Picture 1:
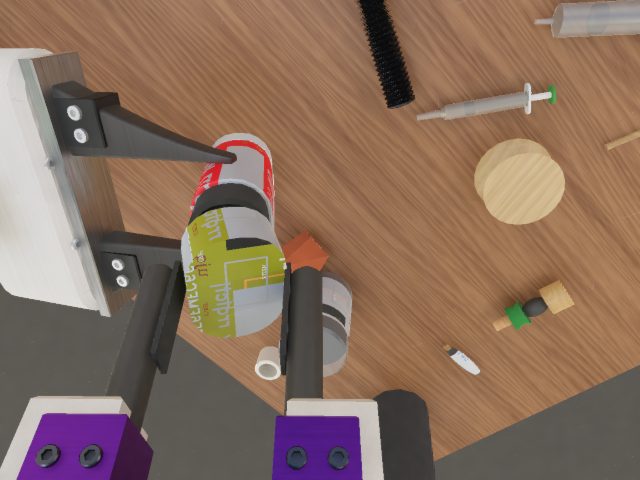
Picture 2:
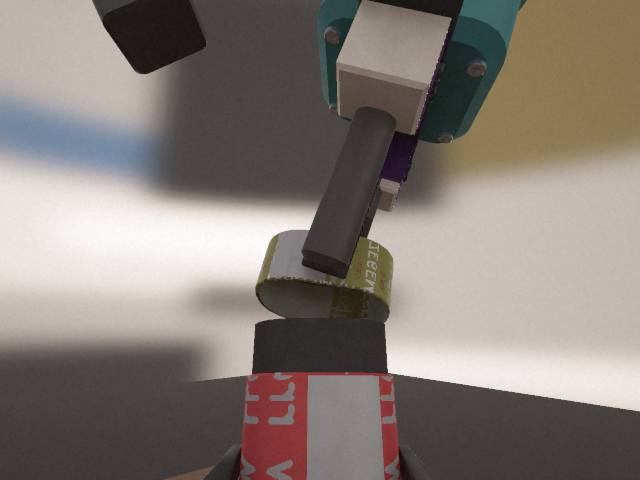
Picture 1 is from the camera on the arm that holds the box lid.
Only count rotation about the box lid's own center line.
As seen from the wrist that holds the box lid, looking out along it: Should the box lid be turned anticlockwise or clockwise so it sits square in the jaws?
anticlockwise
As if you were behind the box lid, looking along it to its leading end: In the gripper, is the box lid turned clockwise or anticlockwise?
clockwise
